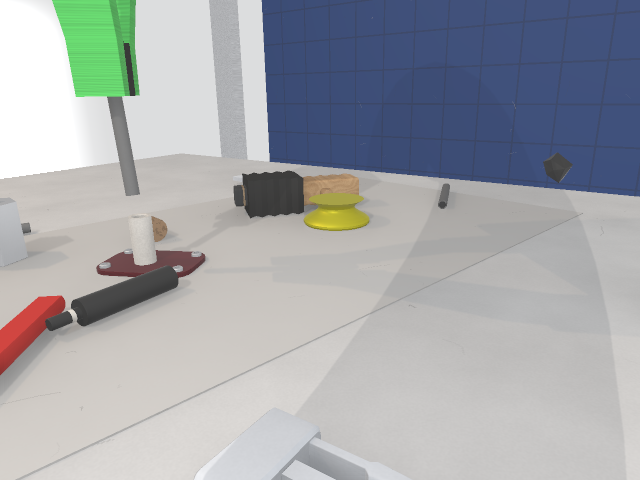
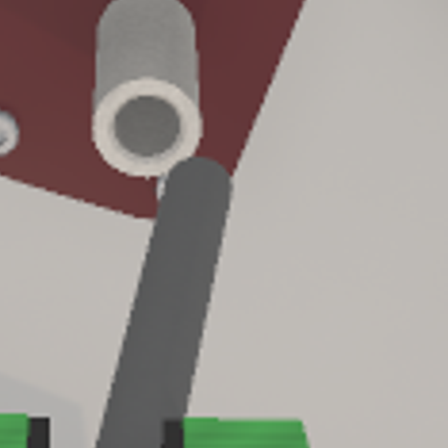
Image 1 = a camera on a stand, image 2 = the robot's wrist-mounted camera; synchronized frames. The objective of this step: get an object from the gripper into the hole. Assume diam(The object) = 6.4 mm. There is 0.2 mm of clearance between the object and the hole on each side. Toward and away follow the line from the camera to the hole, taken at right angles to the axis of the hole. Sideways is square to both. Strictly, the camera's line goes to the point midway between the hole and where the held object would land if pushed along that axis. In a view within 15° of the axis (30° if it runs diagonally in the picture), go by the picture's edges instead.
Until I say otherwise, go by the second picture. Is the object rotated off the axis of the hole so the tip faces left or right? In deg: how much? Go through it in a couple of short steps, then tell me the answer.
Tip at (198,186)
30 mm back along its center line: (153,378)
If it were straight, that would be at (208,356)
The difference has a component of 55.8 px left
At about 12.4 px/mm, that's 55.8 / 12.4 = 4.5 mm
Its back end leans asin(4.5 / 30) = 9° that way, so its tip points right
So: right, 9 deg

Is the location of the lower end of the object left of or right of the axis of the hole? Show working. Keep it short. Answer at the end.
Tip at (198,186), hole at (146,128)
Gap along the axis ≈ 11.3 mm
Pushed straight in, it lands at (195,134)
Its miss has a component of 48.9 px right
Scale that way ≈ 10.12 px/mm
Offset = 48.9 / 10.12 = 4.8 mm
So: right

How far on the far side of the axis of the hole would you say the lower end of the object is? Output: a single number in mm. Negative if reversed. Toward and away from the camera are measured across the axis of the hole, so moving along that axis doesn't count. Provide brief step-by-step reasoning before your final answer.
The second picture: tip at (198,186), hole at (146,128)
The first picture: tip at (133,195), hole at (139,215)
Let g be the gap along the axis, d the offset away from the second picture's camera, and s the offset to the right in the second picture
s ≈ 4.8 mm
In the second picture it looks 5.4 mm out along the axis: 0.43 g + 0.9 d - 0.03 s = 5.4
In the first picture it looks 10.0 mm out along the axis: 0.97 g + 0.04 d - 0.23 s = 10.0
Solving: g = 11.4 mm, d = 0.7 mm
So: 0.7

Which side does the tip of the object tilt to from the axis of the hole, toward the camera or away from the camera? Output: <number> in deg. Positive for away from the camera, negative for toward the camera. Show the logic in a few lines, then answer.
If it were straight, the object would be seen about 27° from end-on
It's seen about 32° from end-on
Its back end leans 32 - 27 = 5° away from the camera, so its tip points toward the camera
So: -5
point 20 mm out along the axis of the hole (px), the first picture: (134,175)
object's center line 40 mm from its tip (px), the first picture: (116,108)
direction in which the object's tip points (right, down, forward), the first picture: [0.12, 0.98, 0.17]
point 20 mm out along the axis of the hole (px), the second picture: (147,224)
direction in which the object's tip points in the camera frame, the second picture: [0.15, -0.57, 0.81]
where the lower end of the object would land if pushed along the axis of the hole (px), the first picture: (136,218)
